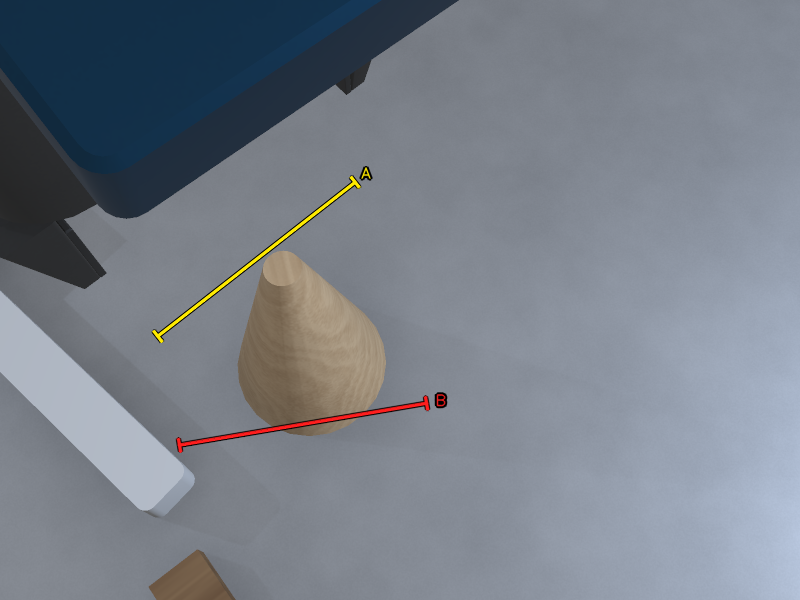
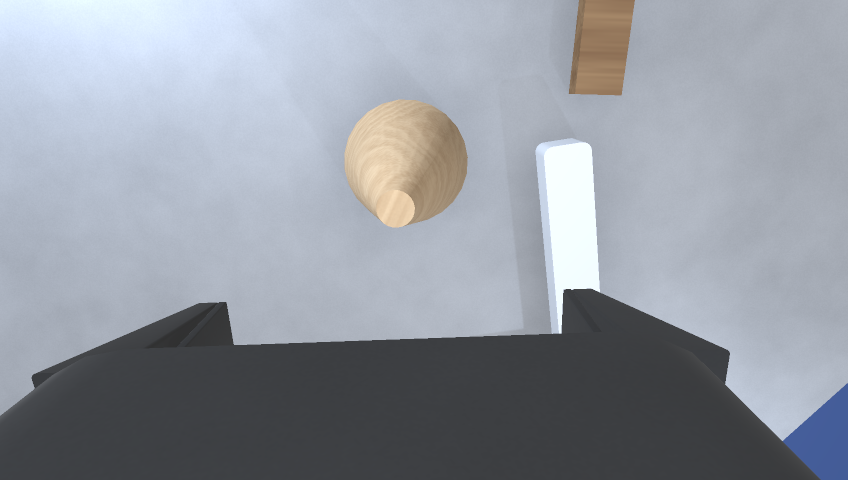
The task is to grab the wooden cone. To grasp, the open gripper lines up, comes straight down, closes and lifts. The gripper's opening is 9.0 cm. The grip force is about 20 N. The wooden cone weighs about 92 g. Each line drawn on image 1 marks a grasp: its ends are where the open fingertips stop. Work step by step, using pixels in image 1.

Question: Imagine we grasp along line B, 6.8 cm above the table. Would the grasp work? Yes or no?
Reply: Open fingertips: [179, 445] and [426, 403]
Way in: clear.
Between the pads: nothing. They close 2.3 cm to the side of it.
Answer: No
